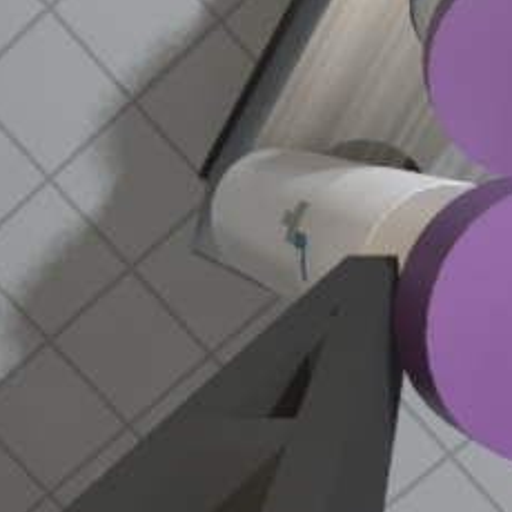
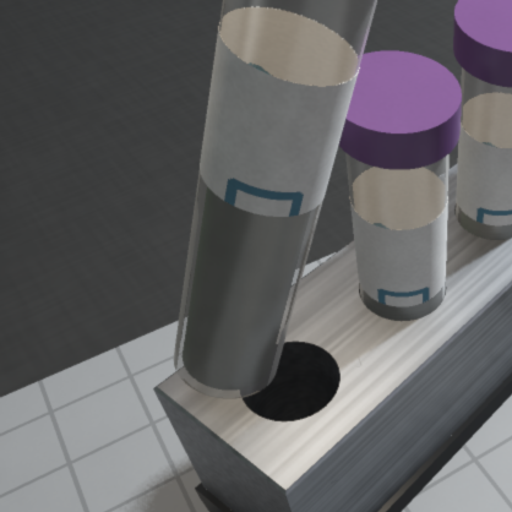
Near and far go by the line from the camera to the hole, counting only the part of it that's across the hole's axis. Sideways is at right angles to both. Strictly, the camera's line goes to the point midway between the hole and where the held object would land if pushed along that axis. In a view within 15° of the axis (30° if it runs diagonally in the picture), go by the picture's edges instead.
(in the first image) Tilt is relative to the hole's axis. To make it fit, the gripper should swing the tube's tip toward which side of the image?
Right
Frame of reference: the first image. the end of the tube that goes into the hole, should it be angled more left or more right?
right
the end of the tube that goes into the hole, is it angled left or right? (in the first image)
left
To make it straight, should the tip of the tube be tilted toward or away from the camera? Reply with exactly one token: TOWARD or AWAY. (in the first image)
TOWARD
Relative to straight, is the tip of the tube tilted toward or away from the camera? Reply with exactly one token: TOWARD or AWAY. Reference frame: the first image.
AWAY
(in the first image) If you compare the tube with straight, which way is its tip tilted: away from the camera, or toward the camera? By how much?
Away from the camera, 10 degrees
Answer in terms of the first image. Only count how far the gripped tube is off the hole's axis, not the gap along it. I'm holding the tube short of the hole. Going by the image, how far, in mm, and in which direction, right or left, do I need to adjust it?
11.8 mm, right
